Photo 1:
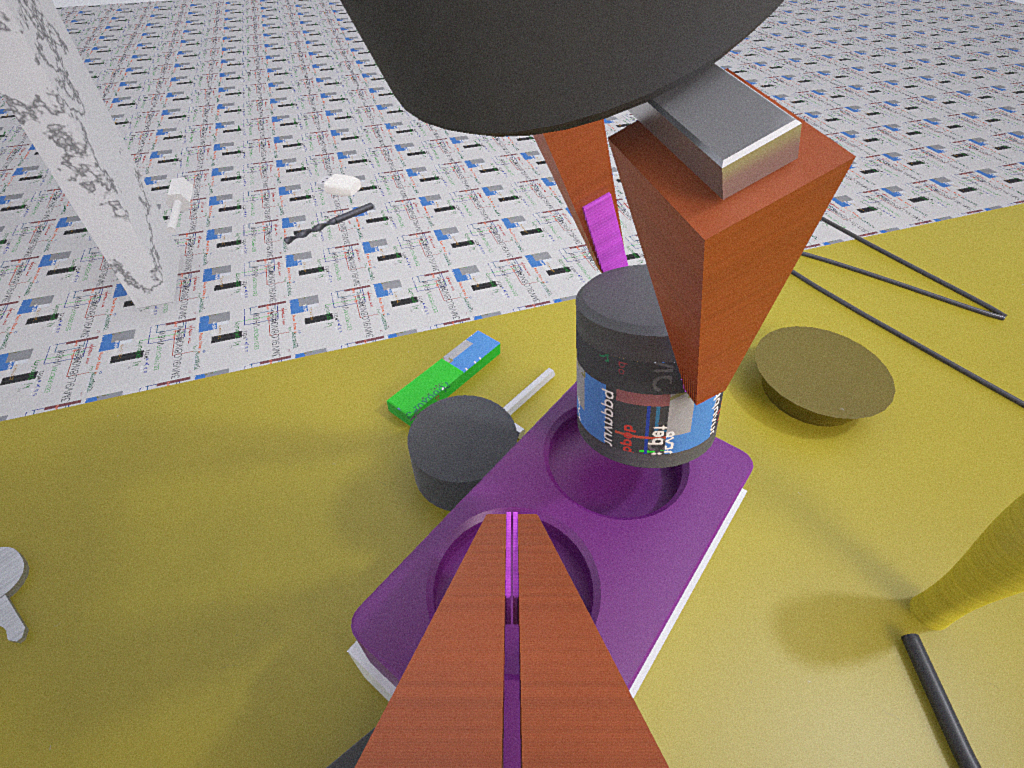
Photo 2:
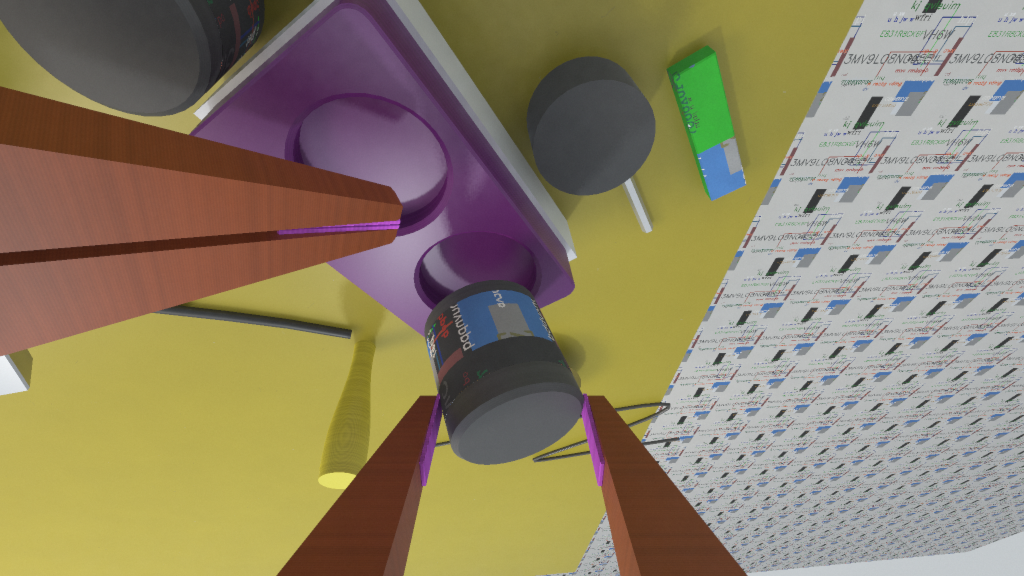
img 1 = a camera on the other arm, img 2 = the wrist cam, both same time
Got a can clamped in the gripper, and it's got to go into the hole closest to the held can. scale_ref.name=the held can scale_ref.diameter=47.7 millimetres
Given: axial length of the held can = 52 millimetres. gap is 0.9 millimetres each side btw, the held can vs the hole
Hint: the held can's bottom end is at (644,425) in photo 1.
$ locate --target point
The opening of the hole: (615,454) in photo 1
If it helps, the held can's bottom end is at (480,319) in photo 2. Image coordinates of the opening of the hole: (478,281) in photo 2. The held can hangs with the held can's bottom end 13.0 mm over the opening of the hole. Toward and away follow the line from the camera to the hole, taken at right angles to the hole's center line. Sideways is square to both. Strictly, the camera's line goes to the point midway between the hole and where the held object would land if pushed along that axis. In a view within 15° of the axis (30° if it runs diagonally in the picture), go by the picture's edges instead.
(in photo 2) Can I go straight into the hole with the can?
Not yet. Tilt the can's tail end 13 degrees to the left, pivoting on its leading end. Shift the can 0.96 cm toward the viewer. Then guide it straight in.
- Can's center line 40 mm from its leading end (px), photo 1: (652,326)
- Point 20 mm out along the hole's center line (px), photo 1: (624,420)
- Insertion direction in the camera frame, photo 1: [-0.01, 0.69, 0.73]
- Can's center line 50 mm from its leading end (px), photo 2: (519,425)
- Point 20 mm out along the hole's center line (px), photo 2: (480,317)
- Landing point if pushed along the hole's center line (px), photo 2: (479,297)
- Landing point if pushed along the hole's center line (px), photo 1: (638,447)
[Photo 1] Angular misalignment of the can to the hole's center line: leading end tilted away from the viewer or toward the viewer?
Toward
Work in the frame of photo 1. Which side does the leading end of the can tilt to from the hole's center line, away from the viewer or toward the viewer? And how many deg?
Toward, 10 degrees
